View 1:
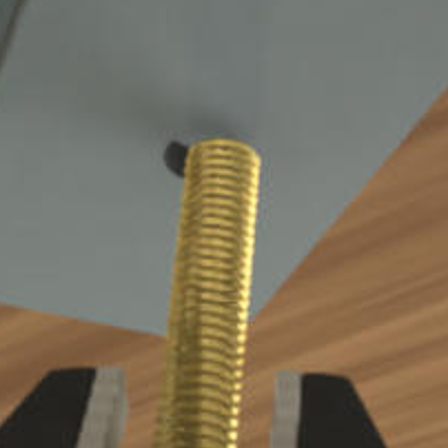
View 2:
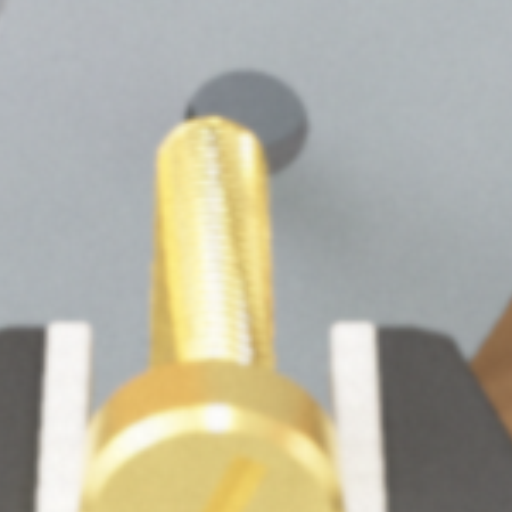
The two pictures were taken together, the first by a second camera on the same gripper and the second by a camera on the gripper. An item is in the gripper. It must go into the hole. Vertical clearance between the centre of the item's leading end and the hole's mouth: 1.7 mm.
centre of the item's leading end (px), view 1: (223, 157)
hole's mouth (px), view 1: (203, 158)
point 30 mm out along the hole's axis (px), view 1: (194, 398)
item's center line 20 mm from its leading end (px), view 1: (207, 315)
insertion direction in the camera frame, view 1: [-0.05, -0.80, 0.59]
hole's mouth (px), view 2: (246, 125)
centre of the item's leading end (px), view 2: (211, 164)
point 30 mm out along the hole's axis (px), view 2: (221, 360)
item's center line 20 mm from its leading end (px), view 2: (211, 307)
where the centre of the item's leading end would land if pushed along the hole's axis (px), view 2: (213, 152)
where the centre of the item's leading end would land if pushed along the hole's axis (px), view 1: (223, 144)

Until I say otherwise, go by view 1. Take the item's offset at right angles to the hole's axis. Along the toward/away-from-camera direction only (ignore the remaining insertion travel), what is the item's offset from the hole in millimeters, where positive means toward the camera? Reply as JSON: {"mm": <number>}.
{"mm": 3}

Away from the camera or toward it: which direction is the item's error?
Toward the camera.

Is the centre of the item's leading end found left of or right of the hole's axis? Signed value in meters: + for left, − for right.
-0.002

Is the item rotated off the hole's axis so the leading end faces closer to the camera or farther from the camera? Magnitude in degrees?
3° closer

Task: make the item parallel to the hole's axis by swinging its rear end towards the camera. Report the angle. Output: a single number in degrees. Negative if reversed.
3

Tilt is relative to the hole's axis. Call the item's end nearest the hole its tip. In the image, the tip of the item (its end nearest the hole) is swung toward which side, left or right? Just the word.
right

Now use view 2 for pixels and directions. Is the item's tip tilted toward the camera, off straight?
No.

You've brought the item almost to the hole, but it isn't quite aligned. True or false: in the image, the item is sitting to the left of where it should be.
True

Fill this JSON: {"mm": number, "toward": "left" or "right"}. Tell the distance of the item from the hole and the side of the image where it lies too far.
{"mm": 2, "toward": "left"}
